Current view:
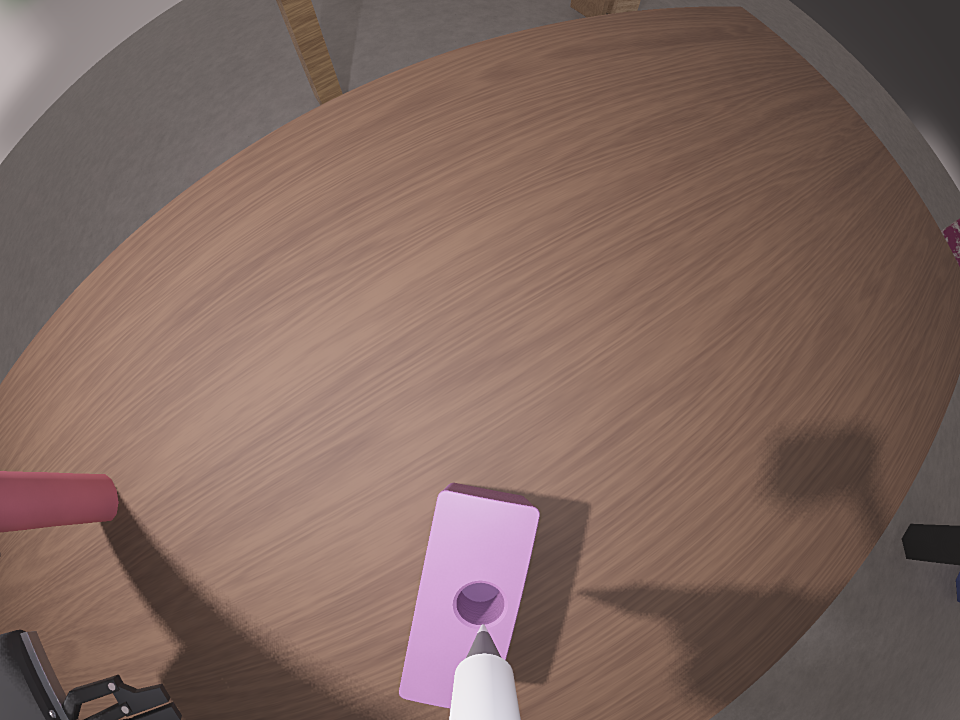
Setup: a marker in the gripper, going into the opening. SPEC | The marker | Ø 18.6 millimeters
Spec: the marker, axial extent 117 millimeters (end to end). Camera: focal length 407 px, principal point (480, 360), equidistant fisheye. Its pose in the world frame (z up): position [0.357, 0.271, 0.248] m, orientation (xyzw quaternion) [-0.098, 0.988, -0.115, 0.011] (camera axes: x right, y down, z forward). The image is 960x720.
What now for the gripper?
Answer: It's lined up and straight, so push it straight in.
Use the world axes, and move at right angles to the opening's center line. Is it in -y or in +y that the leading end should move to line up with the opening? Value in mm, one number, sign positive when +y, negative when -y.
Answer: 1.1
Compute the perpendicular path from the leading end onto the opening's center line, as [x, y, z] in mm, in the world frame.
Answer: [0.9, 1.1, 0.0]
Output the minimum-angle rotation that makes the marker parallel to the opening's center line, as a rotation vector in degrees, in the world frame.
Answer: [0, 0, 0]
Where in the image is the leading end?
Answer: (483, 626)
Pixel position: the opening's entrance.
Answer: (480, 605)
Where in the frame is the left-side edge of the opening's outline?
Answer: (456, 605)
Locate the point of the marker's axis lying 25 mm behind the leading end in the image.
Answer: (483, 652)
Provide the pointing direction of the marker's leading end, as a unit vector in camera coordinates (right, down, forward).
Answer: [0.00, 0.23, 0.97]
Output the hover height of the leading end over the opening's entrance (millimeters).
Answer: 27.9
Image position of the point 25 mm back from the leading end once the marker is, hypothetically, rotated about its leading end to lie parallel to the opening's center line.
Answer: (483, 652)
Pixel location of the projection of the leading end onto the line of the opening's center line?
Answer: (480, 628)
